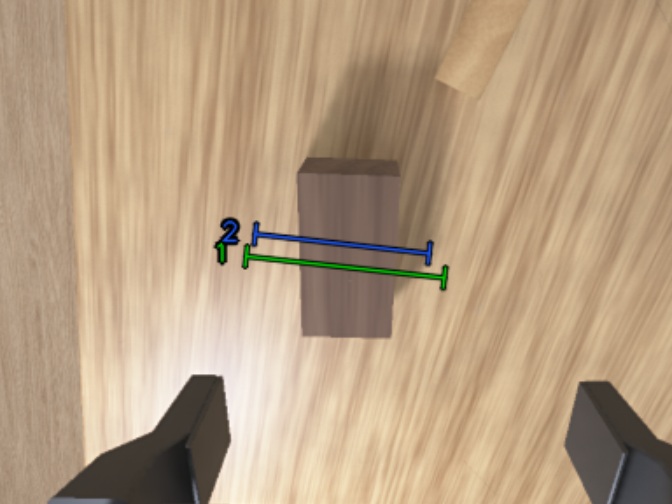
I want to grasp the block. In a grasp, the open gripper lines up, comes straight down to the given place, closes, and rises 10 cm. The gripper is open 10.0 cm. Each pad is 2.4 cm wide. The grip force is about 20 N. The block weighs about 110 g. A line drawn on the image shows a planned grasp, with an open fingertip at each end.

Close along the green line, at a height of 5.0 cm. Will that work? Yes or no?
No
